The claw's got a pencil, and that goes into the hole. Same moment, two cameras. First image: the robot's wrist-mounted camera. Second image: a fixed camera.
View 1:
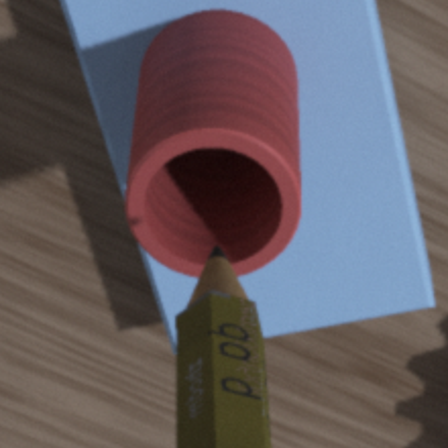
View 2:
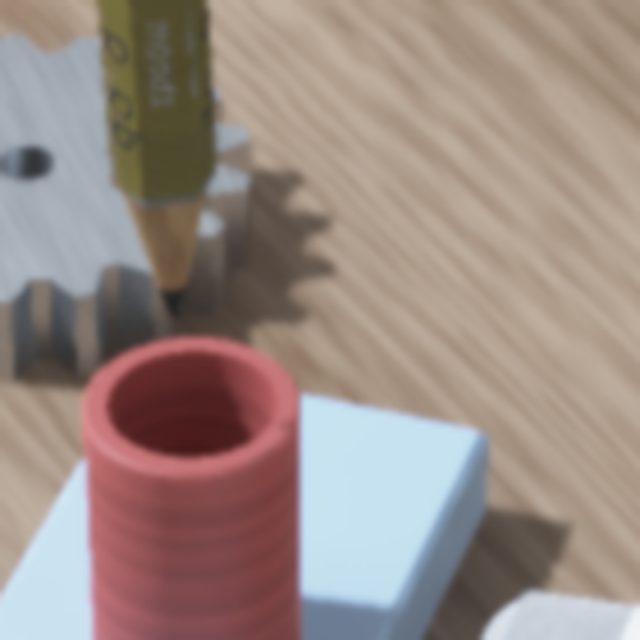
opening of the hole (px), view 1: (213,208)
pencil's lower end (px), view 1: (216,249)
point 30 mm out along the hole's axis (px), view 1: (206,368)
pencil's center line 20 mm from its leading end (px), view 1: (221,360)
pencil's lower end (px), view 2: (173,313)
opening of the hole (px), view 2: (191,403)
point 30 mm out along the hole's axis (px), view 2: (186,126)
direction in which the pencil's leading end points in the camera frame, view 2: [0.09, 0.70, 0.71]
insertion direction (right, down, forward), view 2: [0.05, 0.68, 0.73]
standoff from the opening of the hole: 10.9 mm
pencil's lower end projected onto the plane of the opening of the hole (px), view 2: (175,411)
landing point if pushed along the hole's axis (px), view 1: (218,195)

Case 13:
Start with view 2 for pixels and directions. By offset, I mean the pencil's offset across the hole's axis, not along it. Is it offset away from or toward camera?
Toward

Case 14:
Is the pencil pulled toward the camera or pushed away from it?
pulled

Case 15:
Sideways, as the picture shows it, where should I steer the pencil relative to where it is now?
Further right

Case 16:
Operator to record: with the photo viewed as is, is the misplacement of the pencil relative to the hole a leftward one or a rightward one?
Leftward

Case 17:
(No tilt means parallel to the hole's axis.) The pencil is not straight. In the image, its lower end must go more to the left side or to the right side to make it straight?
left

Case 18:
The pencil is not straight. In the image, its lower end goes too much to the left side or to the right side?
right

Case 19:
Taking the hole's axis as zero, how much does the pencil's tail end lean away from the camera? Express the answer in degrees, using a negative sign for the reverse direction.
1
